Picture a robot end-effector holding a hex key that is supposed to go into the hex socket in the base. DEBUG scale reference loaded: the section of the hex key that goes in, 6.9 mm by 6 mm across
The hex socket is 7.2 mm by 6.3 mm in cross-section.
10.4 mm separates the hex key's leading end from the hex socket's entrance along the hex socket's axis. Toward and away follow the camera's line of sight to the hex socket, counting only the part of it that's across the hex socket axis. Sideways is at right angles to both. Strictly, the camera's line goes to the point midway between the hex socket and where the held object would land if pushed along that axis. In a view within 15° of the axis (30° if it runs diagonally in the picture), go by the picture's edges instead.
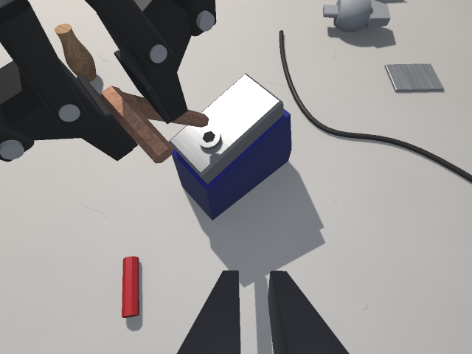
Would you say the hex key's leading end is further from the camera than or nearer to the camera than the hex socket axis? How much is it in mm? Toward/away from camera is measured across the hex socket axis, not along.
Further, 3.2 mm
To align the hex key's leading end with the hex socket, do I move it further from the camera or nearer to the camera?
Nearer
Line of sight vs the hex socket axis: 32°
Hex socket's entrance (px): (208, 136)
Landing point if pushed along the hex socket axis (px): (209, 130)
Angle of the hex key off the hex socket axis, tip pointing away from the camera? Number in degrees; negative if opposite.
+19
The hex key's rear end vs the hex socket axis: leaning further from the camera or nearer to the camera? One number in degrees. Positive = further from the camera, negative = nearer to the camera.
-19
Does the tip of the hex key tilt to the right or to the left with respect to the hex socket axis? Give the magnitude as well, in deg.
Right, 18°
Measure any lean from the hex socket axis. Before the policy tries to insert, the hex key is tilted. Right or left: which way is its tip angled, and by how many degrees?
Right, 18 degrees
